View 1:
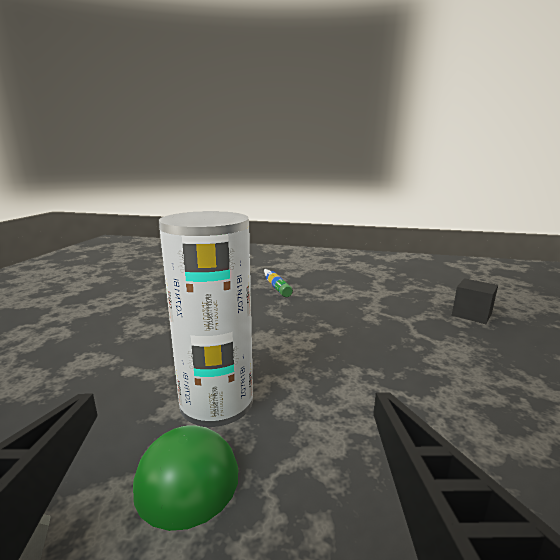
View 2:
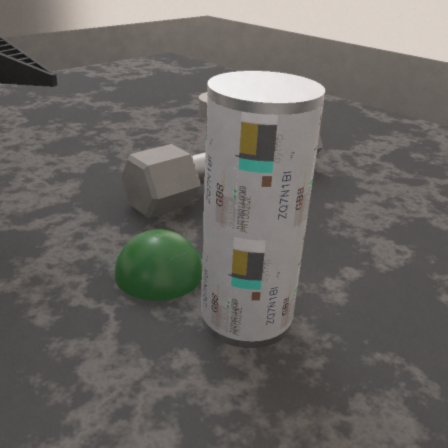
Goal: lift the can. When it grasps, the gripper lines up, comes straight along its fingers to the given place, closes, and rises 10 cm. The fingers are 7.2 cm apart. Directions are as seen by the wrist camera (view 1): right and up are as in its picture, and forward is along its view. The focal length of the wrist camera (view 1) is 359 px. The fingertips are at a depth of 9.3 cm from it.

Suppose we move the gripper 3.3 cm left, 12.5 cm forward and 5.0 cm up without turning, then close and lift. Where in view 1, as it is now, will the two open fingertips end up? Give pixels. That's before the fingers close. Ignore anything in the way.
[147, 250] and [266, 250]

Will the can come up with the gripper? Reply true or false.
true

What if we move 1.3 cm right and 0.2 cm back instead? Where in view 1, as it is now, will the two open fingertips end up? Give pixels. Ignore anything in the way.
[141, 407] and [426, 406]

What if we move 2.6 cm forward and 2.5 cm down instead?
[135, 454] and [354, 453]

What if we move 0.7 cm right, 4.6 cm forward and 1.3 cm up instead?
[174, 330] and [360, 329]

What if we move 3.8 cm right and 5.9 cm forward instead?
[258, 356] and [428, 355]
